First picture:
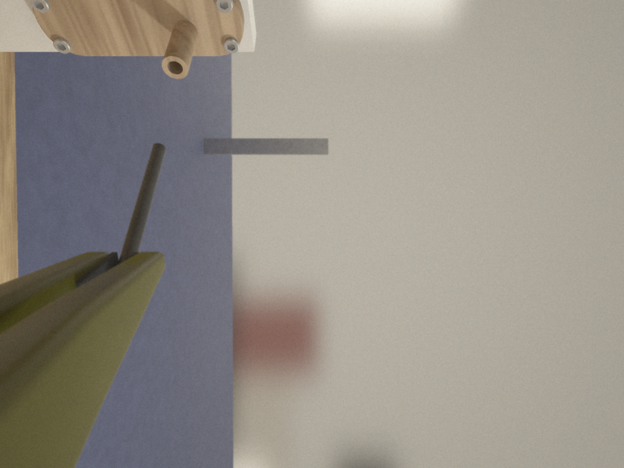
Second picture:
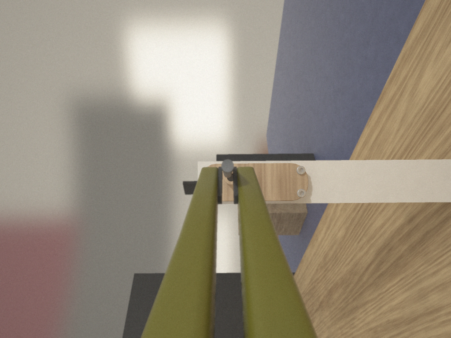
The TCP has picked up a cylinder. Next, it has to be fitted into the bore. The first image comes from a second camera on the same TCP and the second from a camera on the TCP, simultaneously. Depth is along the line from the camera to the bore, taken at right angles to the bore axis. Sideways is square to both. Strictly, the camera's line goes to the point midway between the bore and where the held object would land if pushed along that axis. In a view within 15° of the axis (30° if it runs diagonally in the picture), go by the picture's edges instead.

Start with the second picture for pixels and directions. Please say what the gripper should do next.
Move the cylinder 2.2 mm right. Then slide it straight in.
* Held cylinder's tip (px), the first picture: (159, 147)
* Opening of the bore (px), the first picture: (175, 67)
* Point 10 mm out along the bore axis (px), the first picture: (169, 85)
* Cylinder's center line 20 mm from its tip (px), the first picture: (145, 197)
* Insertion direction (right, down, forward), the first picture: [0.00, -0.83, 0.56]
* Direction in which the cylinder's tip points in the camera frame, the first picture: [0.00, -0.83, 0.56]
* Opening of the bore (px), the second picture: (231, 177)
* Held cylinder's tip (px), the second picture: (227, 173)
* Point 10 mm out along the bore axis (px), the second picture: (231, 176)
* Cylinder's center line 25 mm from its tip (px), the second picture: (227, 171)
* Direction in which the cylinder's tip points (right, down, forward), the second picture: [0.01, 0.06, 1.00]
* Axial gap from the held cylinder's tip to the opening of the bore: 40.2 mm
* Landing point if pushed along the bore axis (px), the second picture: (227, 176)
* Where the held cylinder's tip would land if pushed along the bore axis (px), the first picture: (181, 69)
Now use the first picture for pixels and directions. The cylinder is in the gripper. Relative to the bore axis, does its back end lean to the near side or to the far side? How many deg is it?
0°
